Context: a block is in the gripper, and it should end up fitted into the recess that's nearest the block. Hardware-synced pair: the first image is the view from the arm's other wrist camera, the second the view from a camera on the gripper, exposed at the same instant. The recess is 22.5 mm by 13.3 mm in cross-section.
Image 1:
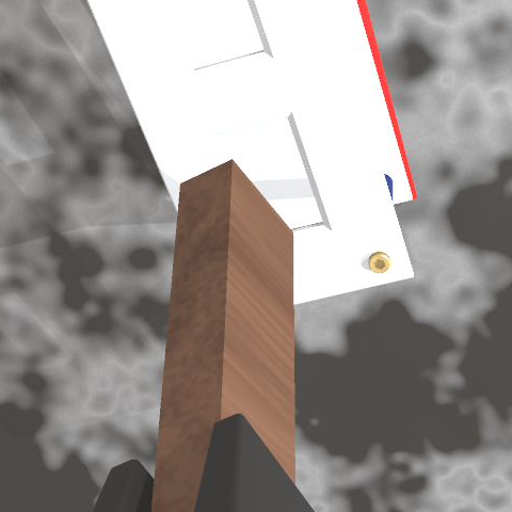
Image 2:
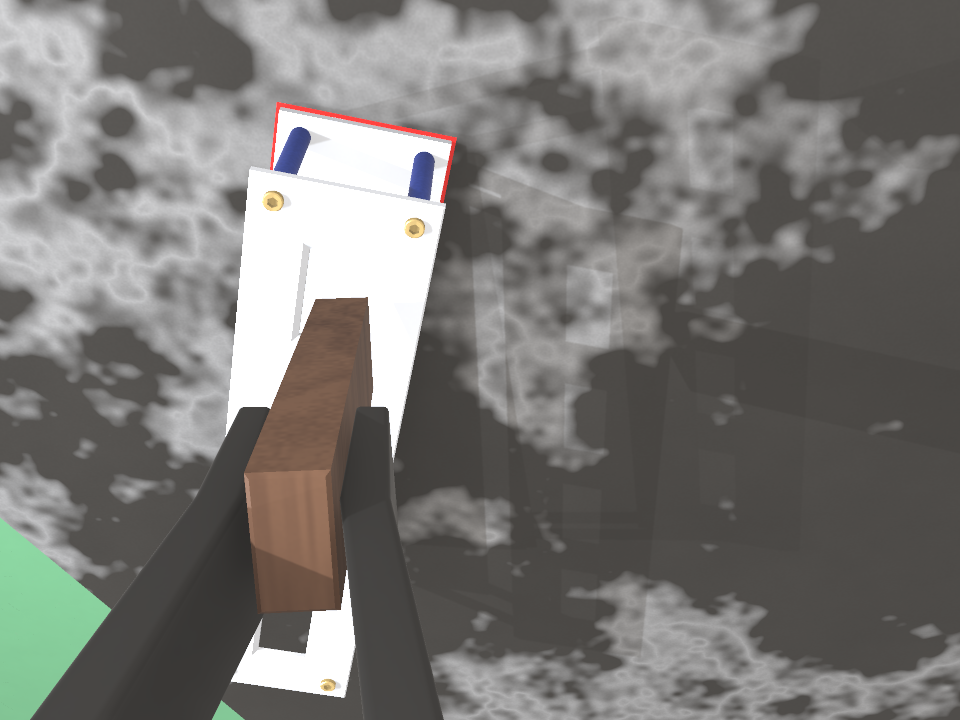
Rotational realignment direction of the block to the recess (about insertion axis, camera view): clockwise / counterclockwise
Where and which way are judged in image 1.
clockwise
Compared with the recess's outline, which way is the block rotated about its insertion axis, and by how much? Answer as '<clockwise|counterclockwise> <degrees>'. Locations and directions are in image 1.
counterclockwise 13
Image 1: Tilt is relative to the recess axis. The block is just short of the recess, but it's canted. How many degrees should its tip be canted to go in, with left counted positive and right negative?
-8°
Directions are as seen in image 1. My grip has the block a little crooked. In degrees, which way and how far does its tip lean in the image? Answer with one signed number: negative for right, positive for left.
8°
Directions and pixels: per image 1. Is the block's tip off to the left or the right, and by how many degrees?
The left, 8°
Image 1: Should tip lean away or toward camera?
away
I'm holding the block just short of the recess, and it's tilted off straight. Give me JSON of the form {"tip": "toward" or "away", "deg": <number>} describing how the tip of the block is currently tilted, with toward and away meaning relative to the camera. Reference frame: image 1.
{"tip": "toward", "deg": 14}
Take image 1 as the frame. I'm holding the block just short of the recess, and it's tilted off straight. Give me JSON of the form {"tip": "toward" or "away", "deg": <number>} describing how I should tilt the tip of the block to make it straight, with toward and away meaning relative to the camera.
{"tip": "away", "deg": 14}
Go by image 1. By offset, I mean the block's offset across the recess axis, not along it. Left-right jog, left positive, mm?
-5.1 mm
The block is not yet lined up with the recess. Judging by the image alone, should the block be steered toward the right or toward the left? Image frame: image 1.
Toward the right
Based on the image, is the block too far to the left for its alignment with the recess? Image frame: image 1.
Yes
